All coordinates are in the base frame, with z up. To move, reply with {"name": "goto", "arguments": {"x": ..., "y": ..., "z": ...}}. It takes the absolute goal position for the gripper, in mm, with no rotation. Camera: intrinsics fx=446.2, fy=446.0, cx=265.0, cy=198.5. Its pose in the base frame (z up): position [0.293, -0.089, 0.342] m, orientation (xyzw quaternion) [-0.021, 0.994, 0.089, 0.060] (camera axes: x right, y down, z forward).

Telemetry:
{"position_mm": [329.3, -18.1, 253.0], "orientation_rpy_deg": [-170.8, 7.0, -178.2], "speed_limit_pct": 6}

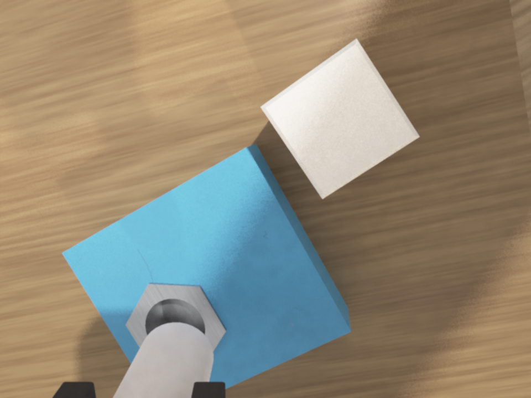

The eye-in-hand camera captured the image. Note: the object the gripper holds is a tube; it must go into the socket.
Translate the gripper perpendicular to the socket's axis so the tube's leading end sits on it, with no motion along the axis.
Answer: {"name": "goto", "arguments": {"x": 339.7, "y": -12.4, "z": 253.0}}
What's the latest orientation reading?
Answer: [-170.8, 7.0, -178.2]
